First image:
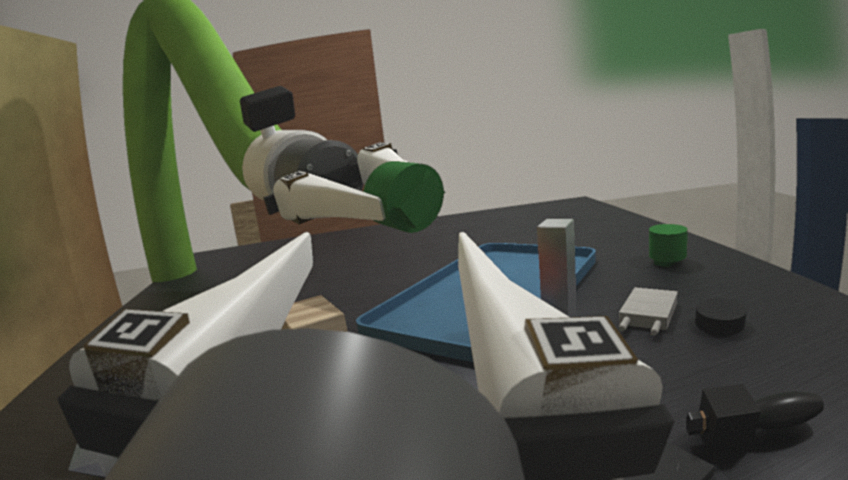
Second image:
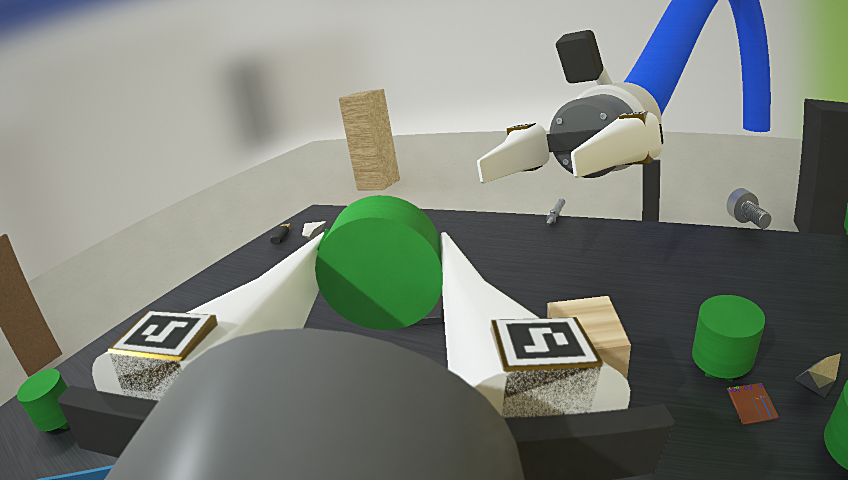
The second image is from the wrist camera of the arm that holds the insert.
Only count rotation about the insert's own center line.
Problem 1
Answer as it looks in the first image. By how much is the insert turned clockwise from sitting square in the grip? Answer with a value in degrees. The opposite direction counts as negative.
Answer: -26.2
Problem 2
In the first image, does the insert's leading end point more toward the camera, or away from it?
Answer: Toward
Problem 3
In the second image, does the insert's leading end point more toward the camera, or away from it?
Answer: Away
